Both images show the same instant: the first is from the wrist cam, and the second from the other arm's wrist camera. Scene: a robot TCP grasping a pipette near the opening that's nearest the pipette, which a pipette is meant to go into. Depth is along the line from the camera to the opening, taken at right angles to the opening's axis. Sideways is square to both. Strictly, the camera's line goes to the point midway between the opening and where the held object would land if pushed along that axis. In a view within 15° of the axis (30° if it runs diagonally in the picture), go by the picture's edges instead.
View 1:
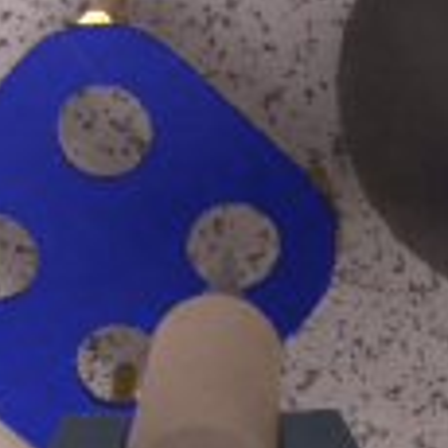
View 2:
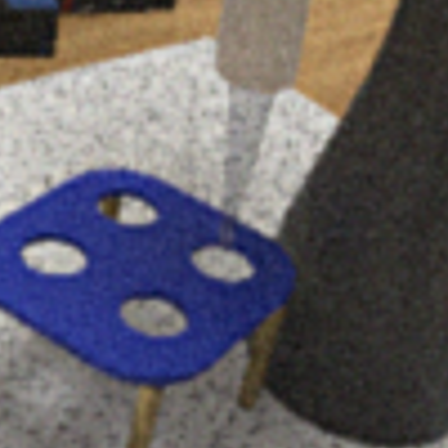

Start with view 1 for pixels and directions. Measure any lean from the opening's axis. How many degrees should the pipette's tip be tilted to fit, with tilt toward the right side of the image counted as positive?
-2.4°
